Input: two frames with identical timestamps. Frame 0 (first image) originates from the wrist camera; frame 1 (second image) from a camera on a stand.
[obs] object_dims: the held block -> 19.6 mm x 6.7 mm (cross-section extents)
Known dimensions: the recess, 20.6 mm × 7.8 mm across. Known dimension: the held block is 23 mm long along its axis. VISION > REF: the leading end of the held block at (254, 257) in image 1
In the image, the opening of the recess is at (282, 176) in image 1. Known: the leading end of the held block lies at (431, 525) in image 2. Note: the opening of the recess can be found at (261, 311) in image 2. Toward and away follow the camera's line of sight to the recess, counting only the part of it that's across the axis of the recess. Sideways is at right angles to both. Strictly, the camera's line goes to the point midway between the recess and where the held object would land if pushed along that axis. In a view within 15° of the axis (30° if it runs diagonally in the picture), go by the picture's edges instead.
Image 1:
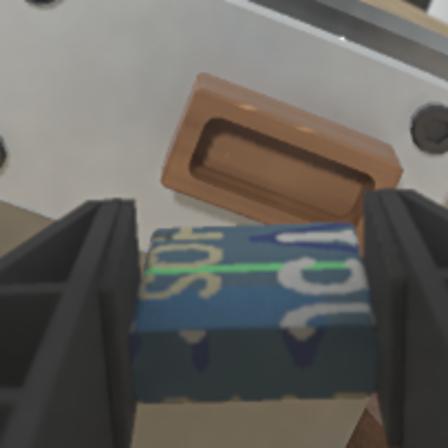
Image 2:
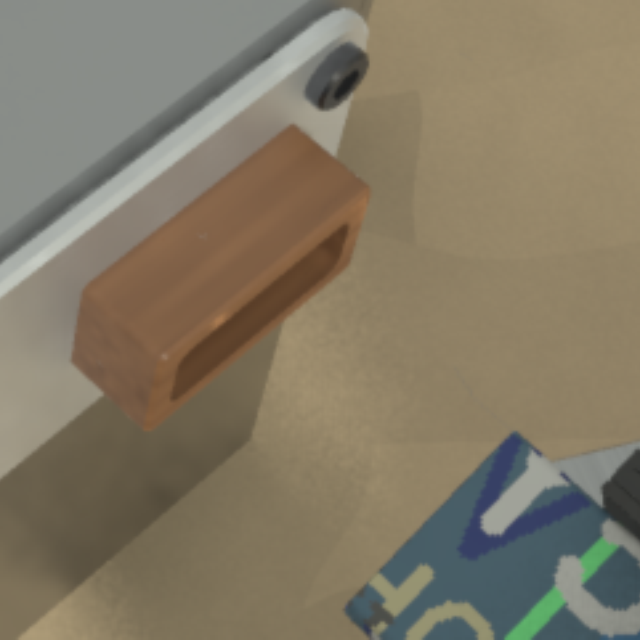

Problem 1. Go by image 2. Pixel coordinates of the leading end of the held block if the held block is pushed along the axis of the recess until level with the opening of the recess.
(233, 348)
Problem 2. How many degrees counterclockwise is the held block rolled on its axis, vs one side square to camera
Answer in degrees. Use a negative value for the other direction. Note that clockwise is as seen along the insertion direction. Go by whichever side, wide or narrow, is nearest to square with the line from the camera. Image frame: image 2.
-4.1
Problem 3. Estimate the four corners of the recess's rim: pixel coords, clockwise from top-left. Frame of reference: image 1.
(209, 112), (379, 178), (352, 237), (184, 174)
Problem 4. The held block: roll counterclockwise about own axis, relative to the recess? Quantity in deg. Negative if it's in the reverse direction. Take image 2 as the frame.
+23.8
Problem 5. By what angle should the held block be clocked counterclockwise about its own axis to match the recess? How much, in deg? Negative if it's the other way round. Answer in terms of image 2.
-23.8
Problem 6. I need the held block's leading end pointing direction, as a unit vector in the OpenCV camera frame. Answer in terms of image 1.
[0.01, -0.44, 0.90]
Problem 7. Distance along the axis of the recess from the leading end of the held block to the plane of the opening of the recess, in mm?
21 mm
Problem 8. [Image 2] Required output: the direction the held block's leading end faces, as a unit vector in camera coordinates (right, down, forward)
[-0.66, -0.61, 0.44]
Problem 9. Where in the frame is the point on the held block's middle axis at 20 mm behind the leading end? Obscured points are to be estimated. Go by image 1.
(254, 347)
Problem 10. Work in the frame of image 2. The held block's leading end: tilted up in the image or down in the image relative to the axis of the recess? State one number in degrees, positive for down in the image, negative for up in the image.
-1.2
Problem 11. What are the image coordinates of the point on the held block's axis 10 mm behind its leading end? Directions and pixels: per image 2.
(529, 615)
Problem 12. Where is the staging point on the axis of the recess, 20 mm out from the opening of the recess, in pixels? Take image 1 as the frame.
(291, 235)
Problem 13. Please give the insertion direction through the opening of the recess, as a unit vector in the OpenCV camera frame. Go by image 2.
[-0.67, -0.59, 0.45]
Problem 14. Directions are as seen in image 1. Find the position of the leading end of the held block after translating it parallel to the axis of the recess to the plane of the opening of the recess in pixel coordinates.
(250, 190)
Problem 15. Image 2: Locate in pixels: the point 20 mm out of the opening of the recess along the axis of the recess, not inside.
(447, 474)
